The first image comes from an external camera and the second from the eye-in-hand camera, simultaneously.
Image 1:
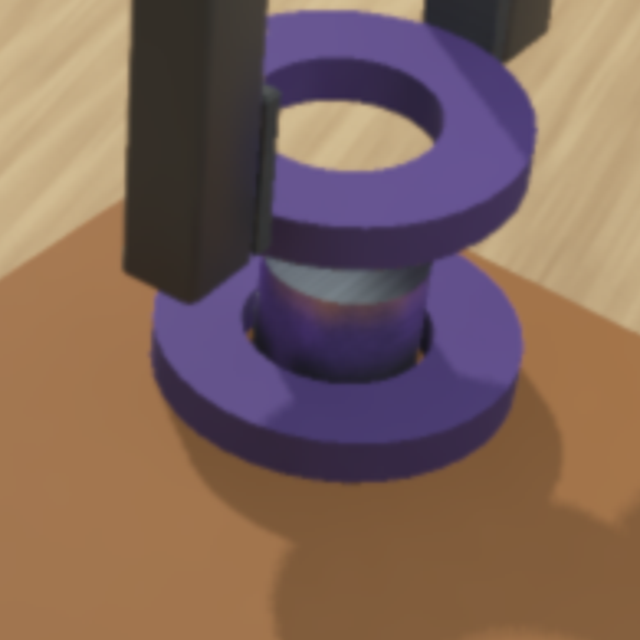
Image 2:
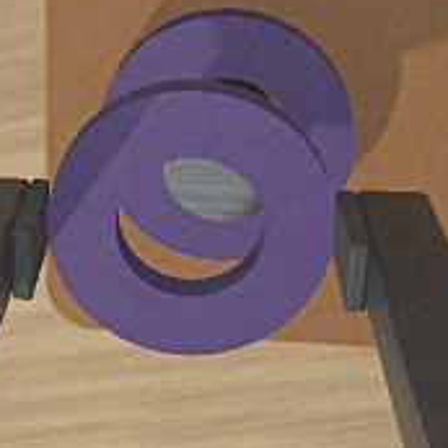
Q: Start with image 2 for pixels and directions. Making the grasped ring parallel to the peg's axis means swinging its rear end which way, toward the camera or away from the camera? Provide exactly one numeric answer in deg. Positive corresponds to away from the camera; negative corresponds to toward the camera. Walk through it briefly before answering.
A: Leading end at [191, 213]
10 mm back along its center line: [190, 242]
If it were straight, that would be at [187, 241]
The difference has a component of 0.7 px away from the camera
At about 6.84 px/mm, that's 0.7 / 6.84 = 0.1 mm
Its rear end leans asin(0.1 / 10) = 1° that way, so its leading end points toward the camera
=> -1
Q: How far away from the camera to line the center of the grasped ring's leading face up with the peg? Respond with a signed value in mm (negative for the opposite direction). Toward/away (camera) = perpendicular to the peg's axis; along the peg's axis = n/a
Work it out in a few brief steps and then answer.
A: Image 2: leading end at [191, 213], peg at [223, 164]
Image 1: leading end at [340, 157], peg at [347, 252]
Let g be the gap along the axis, d the offset away from image 2's camera, and s the offset to the right in image 2
s ≈ -4.0 mm
In image 2 it looks 7.2 mm out along the axis: 0.34 g + 0.94 d + 0.03 s = 7.2
In image 1 it looks 9.8 mm out along the axis: 0.81 g + 0.32 d - 0.49 s = 9.8
Solving: g = 7.7 mm, d = 5.0 mm
=> -5.0
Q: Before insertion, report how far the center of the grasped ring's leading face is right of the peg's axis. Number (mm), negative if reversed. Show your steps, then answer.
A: Leading end at [191, 213], peg at [223, 164]
Gap along the axis ≈ 7.7 mm
Pushed straight on, it lands at [193, 193]
Its miss has a component of 27.2 px left
Scale that way ≈ 6.81 px/mm
Offset = 27.2 / 6.81 = 4.0 mm
=> -4.0
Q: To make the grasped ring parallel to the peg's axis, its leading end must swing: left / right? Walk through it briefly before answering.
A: Leading end at [191, 213]
10 mm back along its center line: [190, 242]
If it were straight, that would be at [187, 241]
The difference has a component of 2.4 px right
At about 7.47 px/mm, that's 2.4 / 7.47 = 0.3 mm
Its rear end leans asin(0.3 / 10) = 2° that way, so its leading end points left
=> right
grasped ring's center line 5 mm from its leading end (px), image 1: [344, 117]
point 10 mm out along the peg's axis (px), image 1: [357, 173]
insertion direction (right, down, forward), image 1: [-0.04, 0.77, 0.63]
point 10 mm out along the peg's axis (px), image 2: [222, 189]
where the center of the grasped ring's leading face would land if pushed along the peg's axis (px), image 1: [333, 216]
